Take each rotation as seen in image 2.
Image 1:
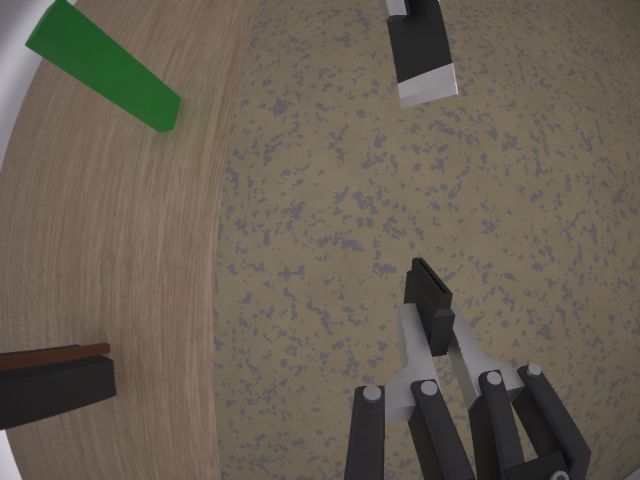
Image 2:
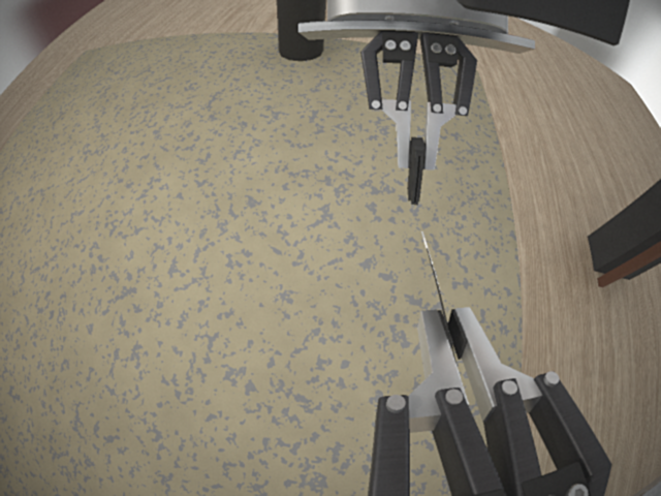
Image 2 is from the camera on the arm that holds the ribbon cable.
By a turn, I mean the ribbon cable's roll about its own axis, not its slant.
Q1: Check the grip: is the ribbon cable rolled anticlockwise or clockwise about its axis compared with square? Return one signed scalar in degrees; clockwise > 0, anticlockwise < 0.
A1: -22
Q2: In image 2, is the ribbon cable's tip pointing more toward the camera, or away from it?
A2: Away
